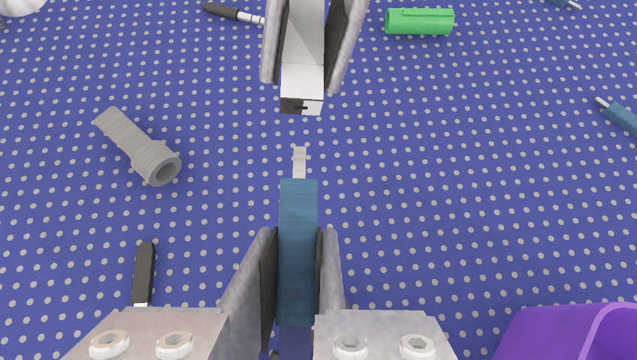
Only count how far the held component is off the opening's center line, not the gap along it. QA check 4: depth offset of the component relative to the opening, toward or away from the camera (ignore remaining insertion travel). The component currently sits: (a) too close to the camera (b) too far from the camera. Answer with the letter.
b
